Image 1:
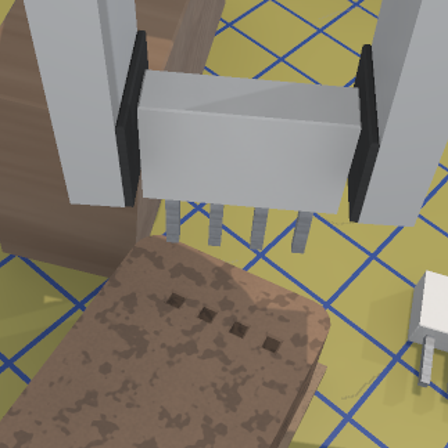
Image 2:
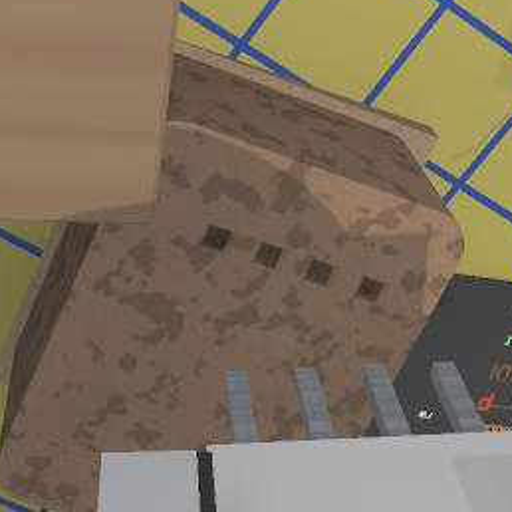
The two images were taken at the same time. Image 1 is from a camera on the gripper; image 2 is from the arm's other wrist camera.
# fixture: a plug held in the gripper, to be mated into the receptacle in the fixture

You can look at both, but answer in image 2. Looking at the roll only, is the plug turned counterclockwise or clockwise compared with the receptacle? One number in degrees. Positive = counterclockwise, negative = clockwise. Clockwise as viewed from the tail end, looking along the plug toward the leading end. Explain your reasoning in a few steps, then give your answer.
Across its leading end, its midline runs from (225, 380) to (452, 370)
Matched to the receptacle, that would run from (234, 341) to (439, 407)
So it's rolled about 23° counterclockwise
Final answer: 23
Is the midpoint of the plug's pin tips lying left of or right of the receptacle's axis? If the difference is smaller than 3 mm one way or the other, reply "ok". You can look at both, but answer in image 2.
ok
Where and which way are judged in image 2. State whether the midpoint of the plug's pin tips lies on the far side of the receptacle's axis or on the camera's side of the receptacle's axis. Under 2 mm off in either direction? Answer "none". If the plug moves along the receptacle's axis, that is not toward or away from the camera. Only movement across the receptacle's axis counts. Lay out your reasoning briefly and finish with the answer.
Image 2: leading end at (339, 375), receptacle at (294, 266)
Image 1: leading end at (235, 242), receptacle at (222, 320)
Let g be the gap along the axis, d the offset away from image 2's camera, and s the offset to the right in image 2
s ≈ 1.2 mm
In image 2 it looks 13.1 mm out along the axis: 0.55 g + 0.84 d - 0.01 s = 13.1
In image 1 it looks 15.2 mm out along the axis: 0.54 g - 0.8 d + 0.27 s = 15.2
Solving: g = 25.7 mm, d = -1.2 mm
Final answer: none
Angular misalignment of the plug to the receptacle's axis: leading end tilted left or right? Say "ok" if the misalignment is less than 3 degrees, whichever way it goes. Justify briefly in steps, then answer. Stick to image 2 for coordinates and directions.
Leading end at (339, 375)
10 mm back along its center line: (358, 436)
If it were straight, that would be at (359, 436)
The difference has a component of 0.8 px left
At about 9.48 px/mm, that's 0.8 / 9.48 = 0.1 mm
Its tail end leans asin(0.1 / 10) = 1° that way, so its leading end points right
Final answer: ok
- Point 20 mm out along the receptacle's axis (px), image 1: (228, 266)
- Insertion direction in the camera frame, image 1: [-0.06, 0.53, 0.85]
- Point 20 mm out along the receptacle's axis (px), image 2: (322, 356)
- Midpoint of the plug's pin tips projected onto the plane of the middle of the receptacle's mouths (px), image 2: (300, 256)
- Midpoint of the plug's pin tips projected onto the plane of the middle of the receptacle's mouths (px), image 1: (226, 315)
